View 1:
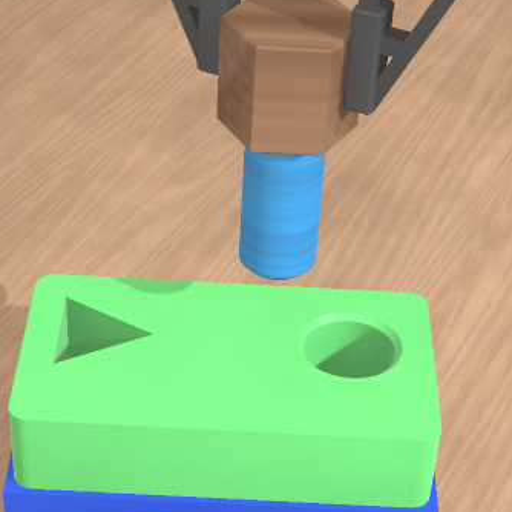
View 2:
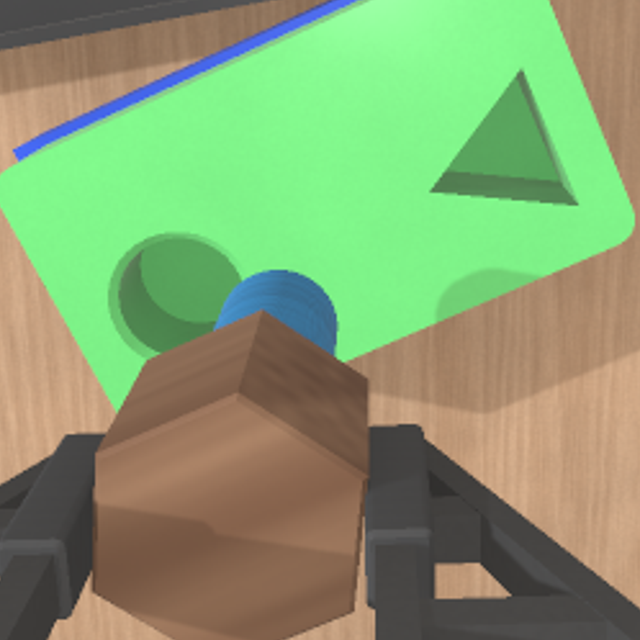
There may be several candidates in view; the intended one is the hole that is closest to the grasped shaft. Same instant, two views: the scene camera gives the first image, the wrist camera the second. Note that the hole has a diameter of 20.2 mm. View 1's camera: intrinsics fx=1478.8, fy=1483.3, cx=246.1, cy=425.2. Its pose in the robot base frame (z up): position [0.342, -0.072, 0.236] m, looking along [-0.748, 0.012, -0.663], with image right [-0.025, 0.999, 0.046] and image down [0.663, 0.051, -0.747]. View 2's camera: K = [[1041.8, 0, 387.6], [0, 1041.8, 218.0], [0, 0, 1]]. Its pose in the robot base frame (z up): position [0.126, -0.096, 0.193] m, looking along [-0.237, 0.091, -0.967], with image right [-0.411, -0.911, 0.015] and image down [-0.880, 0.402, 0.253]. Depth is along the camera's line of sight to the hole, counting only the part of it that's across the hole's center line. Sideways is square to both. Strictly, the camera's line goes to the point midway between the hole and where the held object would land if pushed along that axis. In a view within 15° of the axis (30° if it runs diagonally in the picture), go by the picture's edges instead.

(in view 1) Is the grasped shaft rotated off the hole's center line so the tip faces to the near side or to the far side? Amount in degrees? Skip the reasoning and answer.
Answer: 0°

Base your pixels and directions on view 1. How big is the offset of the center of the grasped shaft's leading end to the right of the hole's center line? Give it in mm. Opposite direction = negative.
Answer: -17.3

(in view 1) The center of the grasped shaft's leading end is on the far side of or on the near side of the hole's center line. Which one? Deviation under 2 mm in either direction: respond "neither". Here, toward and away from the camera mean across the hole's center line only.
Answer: Far side

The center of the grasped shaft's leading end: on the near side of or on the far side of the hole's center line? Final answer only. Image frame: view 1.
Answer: Far side

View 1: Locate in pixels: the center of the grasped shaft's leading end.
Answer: (277, 260)

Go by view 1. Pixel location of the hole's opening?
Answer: (350, 344)

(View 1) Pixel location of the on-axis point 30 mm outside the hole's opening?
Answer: (363, 229)

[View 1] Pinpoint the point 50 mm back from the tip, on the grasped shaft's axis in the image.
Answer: (292, 43)

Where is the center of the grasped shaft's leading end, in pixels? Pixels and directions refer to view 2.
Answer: (279, 322)

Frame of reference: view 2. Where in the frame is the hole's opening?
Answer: (180, 301)

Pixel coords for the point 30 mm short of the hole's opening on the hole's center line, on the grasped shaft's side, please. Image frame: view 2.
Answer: (139, 377)

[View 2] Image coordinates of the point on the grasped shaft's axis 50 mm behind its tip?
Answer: (234, 508)

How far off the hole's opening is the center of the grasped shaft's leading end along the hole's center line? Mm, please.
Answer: 18.2 mm

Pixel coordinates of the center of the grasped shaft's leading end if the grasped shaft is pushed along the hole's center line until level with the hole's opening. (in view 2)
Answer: (289, 282)

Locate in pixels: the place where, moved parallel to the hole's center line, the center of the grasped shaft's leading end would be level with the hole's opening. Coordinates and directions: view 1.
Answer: (272, 328)

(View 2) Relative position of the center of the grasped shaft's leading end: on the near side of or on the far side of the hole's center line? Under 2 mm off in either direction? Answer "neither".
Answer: Near side

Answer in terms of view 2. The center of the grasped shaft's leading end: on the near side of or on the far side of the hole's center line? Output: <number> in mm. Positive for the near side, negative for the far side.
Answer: +9.5
